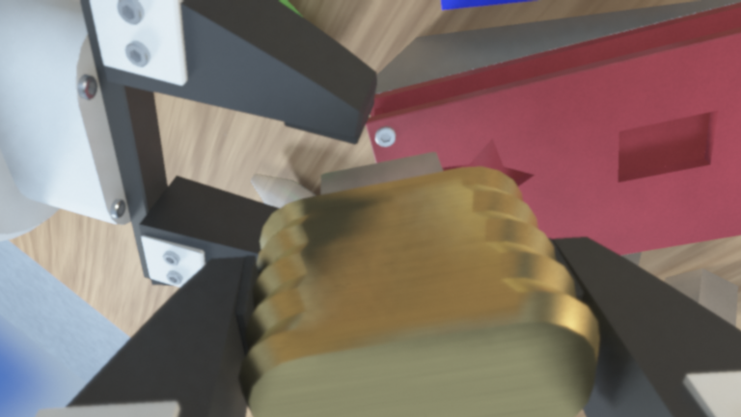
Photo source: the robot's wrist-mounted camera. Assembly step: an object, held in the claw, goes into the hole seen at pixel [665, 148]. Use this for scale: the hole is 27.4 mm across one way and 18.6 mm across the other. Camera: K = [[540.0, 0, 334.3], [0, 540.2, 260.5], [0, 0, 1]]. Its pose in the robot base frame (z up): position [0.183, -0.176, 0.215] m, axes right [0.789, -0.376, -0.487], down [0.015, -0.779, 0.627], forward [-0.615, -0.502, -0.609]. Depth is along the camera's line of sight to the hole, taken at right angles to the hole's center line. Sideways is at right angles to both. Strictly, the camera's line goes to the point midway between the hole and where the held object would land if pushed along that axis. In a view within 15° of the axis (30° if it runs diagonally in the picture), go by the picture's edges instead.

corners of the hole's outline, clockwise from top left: (619, 131), (718, 110), (710, 164), (617, 182)
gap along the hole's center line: 58 mm
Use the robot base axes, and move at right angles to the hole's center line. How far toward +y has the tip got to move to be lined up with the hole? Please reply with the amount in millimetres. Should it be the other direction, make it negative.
-47
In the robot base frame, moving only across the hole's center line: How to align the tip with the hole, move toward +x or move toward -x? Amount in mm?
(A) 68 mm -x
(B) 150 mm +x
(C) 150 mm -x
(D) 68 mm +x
D
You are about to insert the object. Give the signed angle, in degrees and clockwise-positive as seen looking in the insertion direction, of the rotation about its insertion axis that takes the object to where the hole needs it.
-4°
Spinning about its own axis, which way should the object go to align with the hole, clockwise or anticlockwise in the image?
It should go anticlockwise.
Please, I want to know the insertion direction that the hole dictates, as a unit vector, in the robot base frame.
[-0.44, 0.05, -0.90]
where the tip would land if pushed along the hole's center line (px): (383, 96)
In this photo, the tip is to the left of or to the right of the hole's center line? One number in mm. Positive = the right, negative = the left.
-65
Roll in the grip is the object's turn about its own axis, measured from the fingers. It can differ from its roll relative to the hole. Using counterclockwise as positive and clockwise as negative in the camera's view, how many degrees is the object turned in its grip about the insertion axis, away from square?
+8°
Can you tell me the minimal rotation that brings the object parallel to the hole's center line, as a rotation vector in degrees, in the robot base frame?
[-1, -5, 0]
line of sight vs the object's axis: 30°
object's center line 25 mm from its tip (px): (395, 260)
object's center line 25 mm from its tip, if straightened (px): (382, 261)
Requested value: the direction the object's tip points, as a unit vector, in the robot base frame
[-0.51, 0.07, -0.85]
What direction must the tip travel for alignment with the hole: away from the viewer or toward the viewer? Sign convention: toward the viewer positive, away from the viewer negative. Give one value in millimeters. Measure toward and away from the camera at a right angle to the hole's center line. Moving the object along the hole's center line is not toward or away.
-62
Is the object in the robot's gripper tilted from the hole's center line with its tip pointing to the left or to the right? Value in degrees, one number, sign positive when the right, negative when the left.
-5
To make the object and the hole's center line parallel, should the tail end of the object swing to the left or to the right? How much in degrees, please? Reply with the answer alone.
5° left
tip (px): (383, 193)
